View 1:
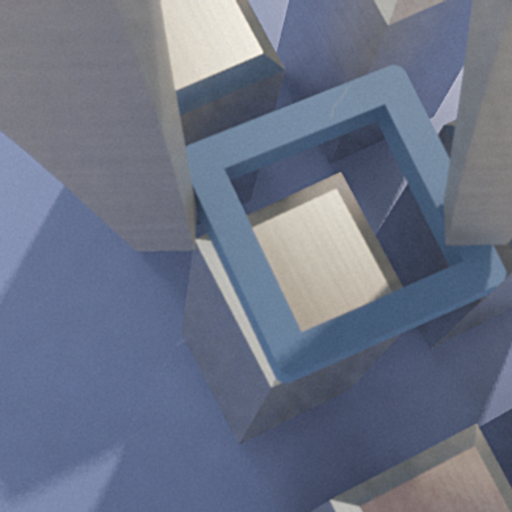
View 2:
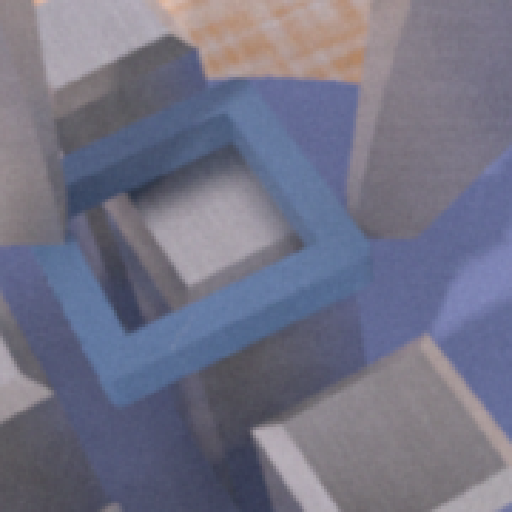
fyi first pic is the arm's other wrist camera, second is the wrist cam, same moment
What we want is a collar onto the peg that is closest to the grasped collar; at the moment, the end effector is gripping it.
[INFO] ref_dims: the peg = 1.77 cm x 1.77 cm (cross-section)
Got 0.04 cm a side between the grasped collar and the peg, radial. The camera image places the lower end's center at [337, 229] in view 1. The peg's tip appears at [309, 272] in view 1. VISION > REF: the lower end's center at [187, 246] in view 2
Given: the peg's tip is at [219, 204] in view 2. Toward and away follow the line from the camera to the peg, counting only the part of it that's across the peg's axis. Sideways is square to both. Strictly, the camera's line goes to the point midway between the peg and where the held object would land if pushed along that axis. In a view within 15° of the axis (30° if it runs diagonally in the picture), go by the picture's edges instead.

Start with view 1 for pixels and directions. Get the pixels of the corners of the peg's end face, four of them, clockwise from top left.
[221, 242], [336, 188], [397, 301], [281, 358]

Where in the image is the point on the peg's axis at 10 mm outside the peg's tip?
[324, 242]

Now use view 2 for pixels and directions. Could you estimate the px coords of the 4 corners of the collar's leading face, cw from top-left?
[13, 215], [249, 103], [379, 282], [116, 412]

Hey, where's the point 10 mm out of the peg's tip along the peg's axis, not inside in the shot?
[201, 133]

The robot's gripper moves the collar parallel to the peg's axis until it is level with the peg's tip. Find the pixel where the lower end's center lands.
[188, 247]

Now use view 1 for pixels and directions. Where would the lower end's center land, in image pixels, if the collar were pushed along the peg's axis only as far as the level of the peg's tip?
[337, 229]

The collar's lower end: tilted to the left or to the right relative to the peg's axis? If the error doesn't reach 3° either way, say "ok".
ok

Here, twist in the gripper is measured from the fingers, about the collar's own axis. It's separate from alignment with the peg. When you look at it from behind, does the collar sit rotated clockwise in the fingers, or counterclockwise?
counterclockwise

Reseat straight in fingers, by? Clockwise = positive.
+24.8°

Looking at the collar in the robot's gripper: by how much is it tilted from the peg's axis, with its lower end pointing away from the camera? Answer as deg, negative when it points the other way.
0.0

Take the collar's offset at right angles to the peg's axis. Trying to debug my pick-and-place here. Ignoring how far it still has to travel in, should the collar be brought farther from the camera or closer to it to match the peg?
Closer

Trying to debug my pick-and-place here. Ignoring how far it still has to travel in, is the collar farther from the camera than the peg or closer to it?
Farther

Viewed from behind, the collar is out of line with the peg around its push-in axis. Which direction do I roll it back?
Counterclockwise

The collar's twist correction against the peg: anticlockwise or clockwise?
The twist correction is anticlockwise.

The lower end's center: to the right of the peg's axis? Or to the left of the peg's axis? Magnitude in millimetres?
right, 0.6 mm
